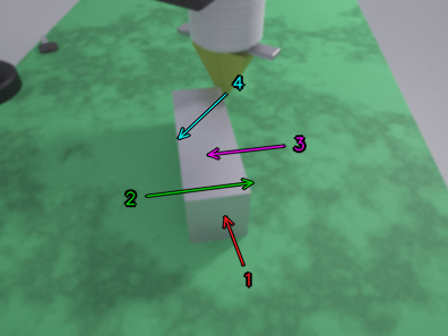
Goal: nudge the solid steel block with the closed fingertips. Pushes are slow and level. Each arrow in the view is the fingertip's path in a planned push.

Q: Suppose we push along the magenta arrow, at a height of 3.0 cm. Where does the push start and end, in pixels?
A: From [284, 146] to [208, 154]

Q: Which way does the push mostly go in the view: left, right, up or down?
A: left

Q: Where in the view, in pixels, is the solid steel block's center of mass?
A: [206, 157]

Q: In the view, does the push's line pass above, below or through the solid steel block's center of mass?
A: Through it

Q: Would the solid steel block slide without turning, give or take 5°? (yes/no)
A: yes
